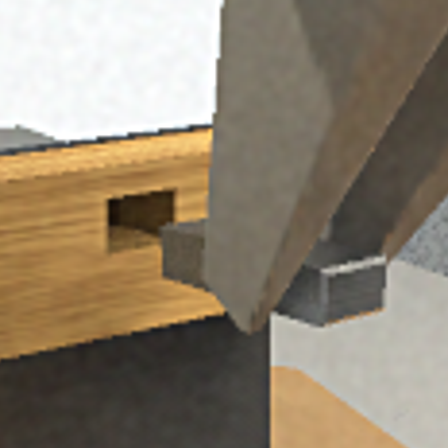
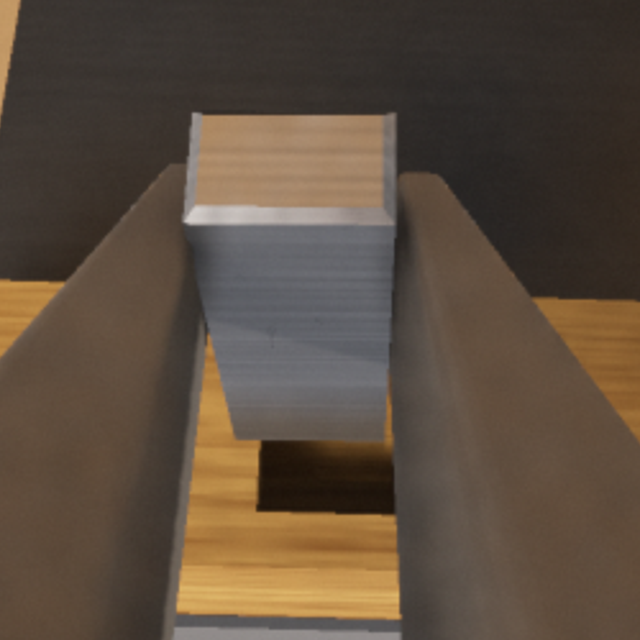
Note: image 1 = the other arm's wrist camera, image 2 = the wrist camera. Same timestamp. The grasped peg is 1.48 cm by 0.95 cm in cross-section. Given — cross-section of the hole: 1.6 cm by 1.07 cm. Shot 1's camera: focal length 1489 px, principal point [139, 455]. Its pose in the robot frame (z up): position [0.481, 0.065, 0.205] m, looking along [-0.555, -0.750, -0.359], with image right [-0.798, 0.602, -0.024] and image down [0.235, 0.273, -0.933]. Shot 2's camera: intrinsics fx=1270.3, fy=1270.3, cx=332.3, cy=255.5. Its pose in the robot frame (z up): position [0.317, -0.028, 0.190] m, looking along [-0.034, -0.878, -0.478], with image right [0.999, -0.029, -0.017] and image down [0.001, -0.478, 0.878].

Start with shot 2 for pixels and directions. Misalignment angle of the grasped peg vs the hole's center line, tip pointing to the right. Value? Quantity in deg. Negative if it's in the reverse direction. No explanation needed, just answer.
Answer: 3
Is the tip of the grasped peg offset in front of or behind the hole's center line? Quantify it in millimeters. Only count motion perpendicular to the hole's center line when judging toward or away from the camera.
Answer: 3 mm behind
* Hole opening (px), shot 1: [141, 221]
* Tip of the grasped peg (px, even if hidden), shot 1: [190, 244]
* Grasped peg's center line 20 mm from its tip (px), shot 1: [260, 264]
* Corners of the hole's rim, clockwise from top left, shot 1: [105, 198], [175, 187], [176, 242], [107, 255]
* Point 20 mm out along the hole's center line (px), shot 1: [202, 239]
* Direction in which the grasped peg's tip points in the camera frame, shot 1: [-0.59, -0.28, 0.75]
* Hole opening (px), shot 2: [332, 465]
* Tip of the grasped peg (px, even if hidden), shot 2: [311, 399]
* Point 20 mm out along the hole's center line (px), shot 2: [340, 395]
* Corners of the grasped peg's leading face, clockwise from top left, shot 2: [248, 363], [376, 364], [376, 436], [244, 434]
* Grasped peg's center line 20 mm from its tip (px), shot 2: [303, 311]
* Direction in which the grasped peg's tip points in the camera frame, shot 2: [0.02, 0.48, 0.88]
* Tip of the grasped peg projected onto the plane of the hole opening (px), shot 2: [308, 441]
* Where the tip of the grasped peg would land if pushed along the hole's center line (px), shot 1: [153, 233]
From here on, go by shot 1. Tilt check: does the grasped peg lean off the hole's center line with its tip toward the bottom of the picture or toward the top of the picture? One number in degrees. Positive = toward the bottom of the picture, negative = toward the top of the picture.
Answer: 1
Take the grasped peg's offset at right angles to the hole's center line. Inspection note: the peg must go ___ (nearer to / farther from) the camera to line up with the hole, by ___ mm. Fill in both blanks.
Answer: Nearer to, 3 mm
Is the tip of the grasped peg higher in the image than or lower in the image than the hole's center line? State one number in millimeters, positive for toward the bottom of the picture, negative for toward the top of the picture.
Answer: 2
